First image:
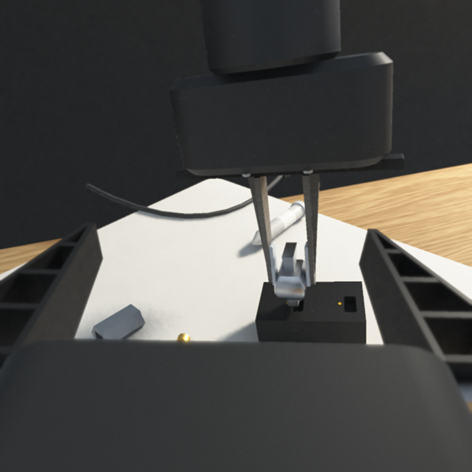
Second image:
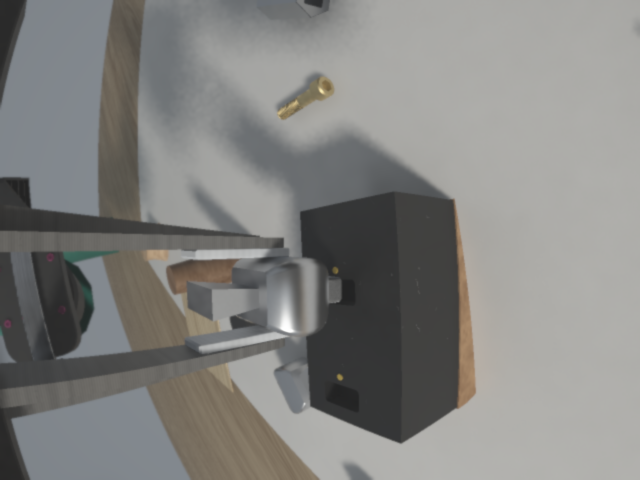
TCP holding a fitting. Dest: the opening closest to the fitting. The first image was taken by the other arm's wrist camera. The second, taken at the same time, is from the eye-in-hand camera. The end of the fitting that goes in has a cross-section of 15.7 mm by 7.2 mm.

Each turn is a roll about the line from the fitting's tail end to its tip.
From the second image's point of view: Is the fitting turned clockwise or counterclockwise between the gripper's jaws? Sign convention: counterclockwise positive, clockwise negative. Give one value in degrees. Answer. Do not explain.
0
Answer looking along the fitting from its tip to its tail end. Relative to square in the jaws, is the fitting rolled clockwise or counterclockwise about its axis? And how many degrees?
0°
